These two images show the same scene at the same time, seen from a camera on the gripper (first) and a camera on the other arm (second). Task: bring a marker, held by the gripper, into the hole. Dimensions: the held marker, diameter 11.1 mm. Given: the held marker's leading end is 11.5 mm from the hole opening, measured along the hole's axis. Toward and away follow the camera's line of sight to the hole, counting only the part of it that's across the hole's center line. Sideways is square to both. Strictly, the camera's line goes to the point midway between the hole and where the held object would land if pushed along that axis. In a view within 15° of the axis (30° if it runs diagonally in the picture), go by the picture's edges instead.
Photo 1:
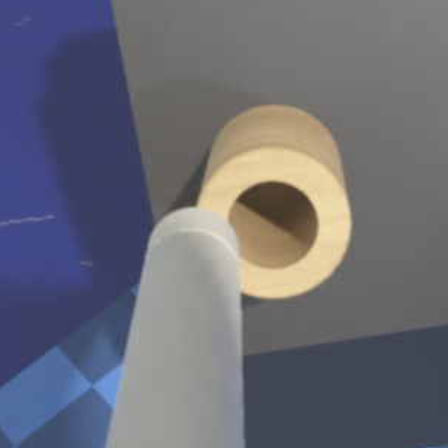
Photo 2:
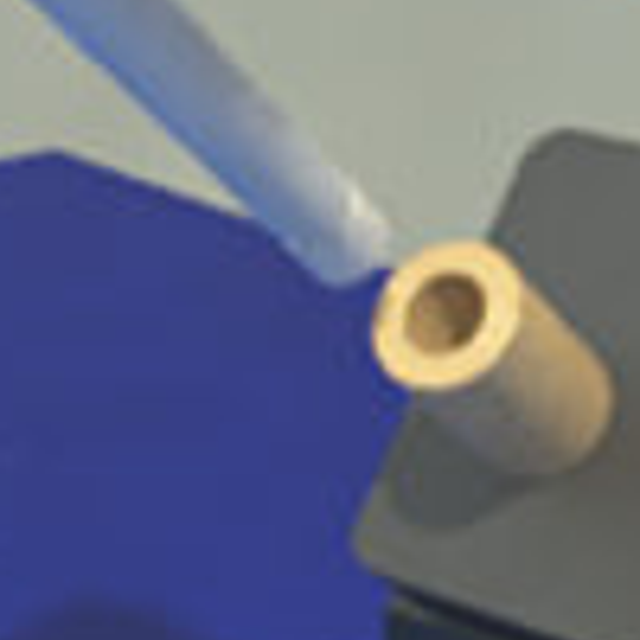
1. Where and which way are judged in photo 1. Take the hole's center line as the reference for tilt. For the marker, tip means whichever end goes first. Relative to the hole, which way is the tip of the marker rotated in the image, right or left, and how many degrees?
Left, 2 degrees
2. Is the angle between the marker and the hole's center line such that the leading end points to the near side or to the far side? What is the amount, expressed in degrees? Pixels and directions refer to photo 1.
0°
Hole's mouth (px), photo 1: [272, 225]
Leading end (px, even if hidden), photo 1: [193, 249]
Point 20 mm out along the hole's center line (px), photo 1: [271, 270]
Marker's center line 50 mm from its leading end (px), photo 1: [179, 410]
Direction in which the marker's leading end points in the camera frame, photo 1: [-0.04, -0.24, 0.97]
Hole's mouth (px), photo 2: [444, 313]
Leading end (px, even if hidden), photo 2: [350, 247]
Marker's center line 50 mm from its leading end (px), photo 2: [160, 54]
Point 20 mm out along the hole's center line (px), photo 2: [376, 245]
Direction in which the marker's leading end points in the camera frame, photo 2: [0.42, 0.40, 0.81]
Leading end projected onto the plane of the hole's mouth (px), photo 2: [389, 286]
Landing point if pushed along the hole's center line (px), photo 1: [199, 224]
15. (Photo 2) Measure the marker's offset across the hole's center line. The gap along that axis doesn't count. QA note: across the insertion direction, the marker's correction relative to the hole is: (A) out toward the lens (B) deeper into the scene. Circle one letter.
A
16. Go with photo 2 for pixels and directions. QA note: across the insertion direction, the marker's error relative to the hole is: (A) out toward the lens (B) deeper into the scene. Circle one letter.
B
